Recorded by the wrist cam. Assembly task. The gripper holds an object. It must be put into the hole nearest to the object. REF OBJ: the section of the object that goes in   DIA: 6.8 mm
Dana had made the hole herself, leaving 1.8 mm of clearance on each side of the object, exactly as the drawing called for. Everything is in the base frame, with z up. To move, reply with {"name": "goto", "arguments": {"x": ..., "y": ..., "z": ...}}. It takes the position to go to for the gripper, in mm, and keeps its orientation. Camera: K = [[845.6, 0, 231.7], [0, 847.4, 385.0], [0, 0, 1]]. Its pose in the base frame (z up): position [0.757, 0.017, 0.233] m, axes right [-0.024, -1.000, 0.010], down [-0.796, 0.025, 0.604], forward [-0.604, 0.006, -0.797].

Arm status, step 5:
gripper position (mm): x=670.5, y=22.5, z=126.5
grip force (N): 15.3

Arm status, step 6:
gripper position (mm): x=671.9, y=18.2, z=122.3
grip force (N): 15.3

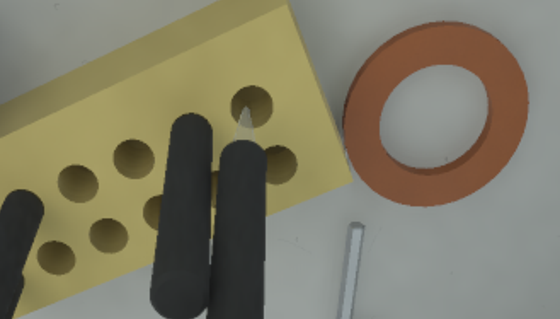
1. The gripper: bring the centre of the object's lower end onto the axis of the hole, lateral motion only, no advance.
{"name": "goto", "arguments": {"x": 670.8, "y": 16.7, "z": 122.3}}
